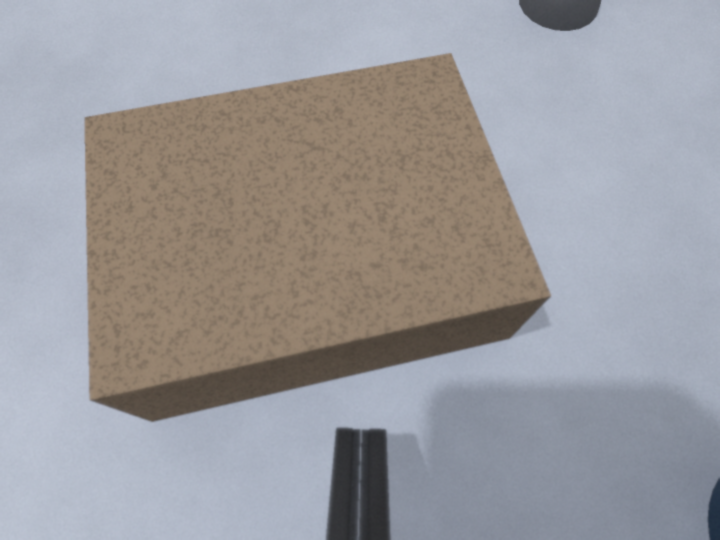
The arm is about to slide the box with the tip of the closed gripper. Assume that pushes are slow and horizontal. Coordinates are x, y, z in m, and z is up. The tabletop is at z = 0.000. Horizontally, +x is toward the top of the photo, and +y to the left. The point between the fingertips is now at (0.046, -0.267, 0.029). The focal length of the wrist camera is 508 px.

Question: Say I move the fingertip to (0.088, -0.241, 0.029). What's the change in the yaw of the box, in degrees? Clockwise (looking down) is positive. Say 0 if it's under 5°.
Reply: 18

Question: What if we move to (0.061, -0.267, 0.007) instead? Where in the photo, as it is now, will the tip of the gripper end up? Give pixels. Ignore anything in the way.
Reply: (360, 397)

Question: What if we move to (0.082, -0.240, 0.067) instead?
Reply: (218, 224)

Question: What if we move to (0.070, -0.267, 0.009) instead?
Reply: (360, 363)

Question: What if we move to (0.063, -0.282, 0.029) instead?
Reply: (425, 371)

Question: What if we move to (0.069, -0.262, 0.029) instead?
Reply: (341, 345)
